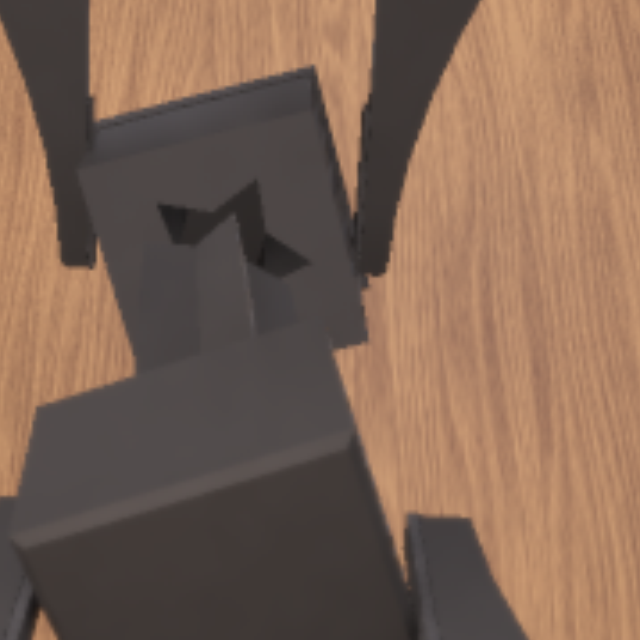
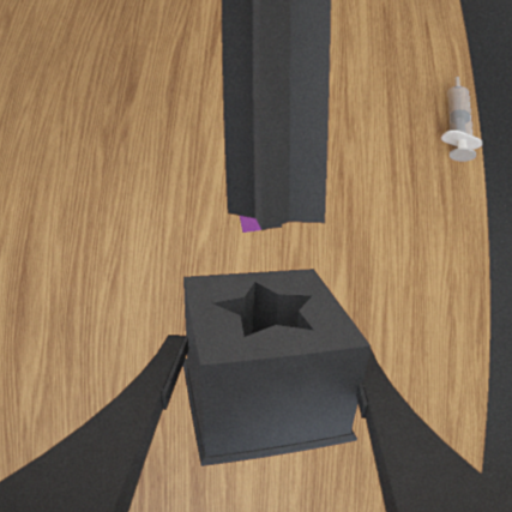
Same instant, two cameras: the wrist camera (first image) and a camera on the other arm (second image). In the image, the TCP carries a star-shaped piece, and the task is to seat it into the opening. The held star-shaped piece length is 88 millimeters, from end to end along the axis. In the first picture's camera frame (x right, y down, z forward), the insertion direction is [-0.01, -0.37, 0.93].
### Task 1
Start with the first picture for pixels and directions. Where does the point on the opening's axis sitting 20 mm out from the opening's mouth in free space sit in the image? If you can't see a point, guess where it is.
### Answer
(219, 299)

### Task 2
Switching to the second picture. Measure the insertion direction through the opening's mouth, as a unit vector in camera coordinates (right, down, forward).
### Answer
[-0.08, 0.88, 0.47]

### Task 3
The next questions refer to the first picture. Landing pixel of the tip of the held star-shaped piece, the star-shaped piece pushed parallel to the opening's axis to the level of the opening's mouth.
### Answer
(218, 231)

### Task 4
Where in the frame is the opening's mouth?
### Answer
(225, 257)

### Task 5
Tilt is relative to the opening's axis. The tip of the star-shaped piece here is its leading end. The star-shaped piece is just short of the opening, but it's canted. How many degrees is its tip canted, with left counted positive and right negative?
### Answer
+4°

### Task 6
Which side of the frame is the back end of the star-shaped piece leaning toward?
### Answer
Right

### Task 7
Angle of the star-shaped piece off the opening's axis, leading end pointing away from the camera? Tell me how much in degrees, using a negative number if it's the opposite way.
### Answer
1

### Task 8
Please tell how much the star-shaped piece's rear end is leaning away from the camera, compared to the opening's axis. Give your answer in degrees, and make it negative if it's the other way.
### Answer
-1

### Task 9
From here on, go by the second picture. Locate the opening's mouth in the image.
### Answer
(267, 308)

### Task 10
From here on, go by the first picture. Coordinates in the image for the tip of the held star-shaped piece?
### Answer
(209, 285)

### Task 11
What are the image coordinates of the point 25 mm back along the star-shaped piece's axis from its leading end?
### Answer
(214, 351)

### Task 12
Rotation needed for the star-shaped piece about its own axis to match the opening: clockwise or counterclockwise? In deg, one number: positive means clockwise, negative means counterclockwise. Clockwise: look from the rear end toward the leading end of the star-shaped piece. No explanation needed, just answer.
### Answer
3

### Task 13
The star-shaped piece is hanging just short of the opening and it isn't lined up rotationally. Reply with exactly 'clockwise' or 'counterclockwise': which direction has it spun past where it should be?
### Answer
counterclockwise

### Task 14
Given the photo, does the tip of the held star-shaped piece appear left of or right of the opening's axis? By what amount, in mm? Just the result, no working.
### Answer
2 mm left

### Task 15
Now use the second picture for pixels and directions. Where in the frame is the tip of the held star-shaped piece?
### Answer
(279, 212)

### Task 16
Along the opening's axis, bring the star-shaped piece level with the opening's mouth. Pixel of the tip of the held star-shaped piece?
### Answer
(271, 317)

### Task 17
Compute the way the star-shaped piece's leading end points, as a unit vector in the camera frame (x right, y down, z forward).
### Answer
[-0.01, 0.88, 0.48]

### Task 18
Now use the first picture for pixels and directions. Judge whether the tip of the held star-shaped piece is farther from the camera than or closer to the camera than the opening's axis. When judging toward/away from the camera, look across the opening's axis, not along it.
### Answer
Closer
